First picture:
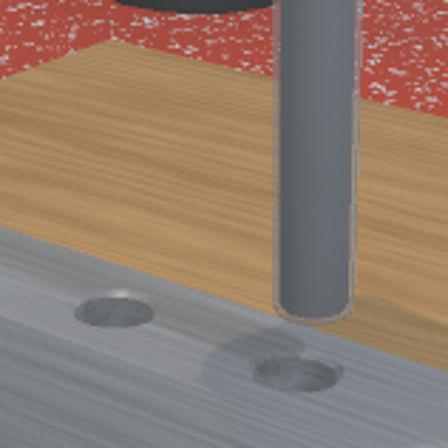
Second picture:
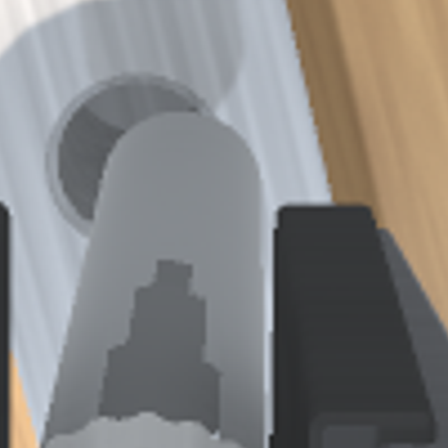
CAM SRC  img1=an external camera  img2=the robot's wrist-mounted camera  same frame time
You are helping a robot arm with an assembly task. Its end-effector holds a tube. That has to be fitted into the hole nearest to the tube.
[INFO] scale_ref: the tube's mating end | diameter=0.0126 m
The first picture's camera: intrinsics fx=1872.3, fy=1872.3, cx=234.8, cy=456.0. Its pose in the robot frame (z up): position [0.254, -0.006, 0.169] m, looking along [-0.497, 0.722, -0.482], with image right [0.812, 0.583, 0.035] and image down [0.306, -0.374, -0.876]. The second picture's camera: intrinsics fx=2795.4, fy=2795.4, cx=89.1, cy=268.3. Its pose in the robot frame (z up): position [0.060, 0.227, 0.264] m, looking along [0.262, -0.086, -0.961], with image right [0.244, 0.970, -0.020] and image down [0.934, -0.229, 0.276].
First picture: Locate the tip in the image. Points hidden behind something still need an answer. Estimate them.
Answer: x=313, y=310
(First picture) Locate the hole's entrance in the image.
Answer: x=295, y=370
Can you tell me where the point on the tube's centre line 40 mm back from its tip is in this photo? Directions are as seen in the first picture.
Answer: x=317, y=55
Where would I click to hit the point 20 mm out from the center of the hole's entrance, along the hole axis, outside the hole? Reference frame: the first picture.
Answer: x=301, y=250
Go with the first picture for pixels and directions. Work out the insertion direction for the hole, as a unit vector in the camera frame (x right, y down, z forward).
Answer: [-0.04, 0.88, 0.48]
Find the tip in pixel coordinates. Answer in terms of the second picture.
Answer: x=181, y=186
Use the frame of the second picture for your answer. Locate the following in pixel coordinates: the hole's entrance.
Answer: x=137, y=164
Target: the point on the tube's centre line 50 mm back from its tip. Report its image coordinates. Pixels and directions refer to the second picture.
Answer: x=162, y=368
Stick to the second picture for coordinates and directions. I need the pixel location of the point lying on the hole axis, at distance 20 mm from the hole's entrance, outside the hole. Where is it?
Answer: x=136, y=227
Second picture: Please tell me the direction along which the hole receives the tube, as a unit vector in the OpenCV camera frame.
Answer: [0.02, -0.28, 0.96]
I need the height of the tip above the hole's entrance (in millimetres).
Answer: 9.1 mm
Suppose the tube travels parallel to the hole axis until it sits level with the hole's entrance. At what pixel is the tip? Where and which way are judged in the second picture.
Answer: x=180, y=159
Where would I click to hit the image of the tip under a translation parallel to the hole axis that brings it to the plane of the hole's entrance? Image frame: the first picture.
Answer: x=310, y=363
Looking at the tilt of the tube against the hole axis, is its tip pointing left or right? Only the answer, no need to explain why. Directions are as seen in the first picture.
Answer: right
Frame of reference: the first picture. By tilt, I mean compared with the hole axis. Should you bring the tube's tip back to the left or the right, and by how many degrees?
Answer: The left, 2°
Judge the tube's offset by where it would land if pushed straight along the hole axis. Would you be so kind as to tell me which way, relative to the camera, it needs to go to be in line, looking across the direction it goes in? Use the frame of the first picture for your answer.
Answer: Toward the camera
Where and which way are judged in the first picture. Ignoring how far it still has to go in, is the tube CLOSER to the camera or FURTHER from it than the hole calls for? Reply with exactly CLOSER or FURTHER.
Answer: FURTHER
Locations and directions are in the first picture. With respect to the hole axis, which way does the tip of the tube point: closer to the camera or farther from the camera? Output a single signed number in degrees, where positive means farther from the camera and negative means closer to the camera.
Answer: 0
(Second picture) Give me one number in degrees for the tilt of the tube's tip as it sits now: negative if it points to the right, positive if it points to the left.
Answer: -2°
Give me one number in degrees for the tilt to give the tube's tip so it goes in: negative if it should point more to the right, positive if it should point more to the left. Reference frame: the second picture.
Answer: +2°
